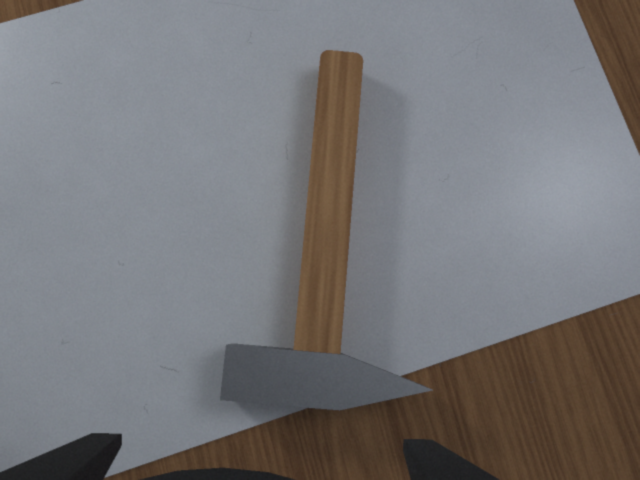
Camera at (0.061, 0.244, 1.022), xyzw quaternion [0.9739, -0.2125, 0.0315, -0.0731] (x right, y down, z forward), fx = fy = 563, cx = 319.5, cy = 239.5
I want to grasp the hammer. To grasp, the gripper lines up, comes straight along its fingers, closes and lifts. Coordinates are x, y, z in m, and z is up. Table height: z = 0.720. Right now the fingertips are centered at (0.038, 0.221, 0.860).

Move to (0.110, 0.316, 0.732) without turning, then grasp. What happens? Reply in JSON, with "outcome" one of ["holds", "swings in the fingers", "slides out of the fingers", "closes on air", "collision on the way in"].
{"outcome": "swings in the fingers"}

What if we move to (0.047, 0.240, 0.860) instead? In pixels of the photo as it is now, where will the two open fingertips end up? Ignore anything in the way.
(126, 361) and (401, 368)

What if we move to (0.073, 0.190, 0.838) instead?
(287, 471) and (533, 475)

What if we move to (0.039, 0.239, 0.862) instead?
(96, 377) and (377, 383)
